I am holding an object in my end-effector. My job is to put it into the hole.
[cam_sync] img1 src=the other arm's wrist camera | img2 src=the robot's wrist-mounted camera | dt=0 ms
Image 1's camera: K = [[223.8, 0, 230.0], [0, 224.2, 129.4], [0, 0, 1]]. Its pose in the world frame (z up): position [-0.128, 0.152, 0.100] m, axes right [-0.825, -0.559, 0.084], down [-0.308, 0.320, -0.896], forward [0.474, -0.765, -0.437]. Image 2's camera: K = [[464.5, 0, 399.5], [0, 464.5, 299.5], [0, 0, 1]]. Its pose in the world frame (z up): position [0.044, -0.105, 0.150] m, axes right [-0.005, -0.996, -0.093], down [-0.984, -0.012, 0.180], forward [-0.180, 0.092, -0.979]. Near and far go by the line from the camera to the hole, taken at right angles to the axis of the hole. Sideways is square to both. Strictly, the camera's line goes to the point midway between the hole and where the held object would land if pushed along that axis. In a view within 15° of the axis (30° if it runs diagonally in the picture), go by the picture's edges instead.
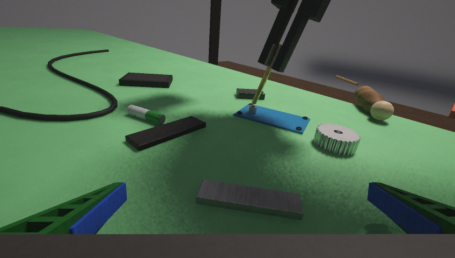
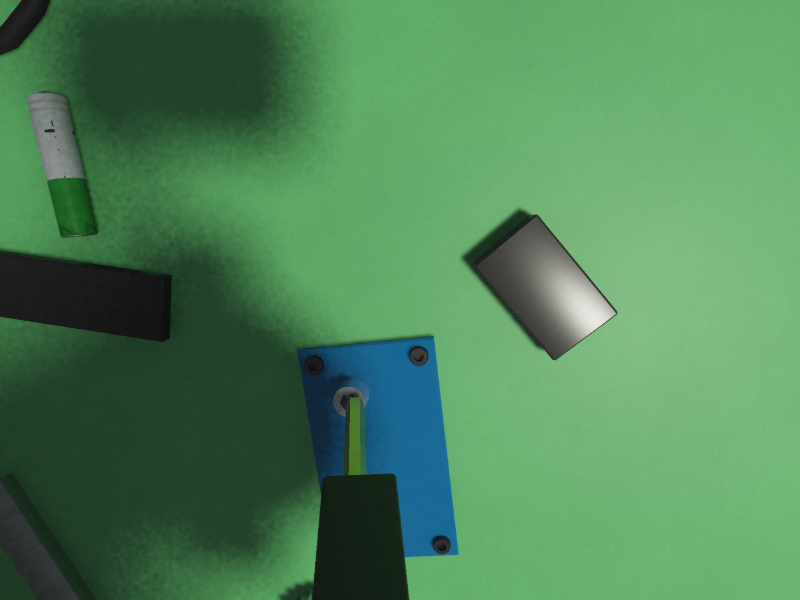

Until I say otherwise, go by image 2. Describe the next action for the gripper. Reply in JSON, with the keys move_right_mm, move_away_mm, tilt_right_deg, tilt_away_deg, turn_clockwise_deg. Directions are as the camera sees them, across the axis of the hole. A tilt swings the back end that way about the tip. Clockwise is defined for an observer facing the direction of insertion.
{"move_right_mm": -1.9, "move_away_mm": 1.8, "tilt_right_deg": -15, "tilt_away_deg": -7, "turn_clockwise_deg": -8}
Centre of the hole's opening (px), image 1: (252, 106)
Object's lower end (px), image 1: (253, 103)
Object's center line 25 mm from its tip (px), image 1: (262, 84)
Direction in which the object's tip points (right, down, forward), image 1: [-0.36, 0.85, 0.39]
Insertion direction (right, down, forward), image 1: [-0.08, 0.90, 0.44]
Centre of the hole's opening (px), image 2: (349, 402)
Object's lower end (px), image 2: (355, 403)
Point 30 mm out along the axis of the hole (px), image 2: (325, 447)
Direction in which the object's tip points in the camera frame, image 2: [-0.09, -0.39, 0.92]
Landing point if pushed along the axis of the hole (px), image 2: (356, 400)
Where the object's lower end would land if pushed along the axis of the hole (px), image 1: (253, 105)
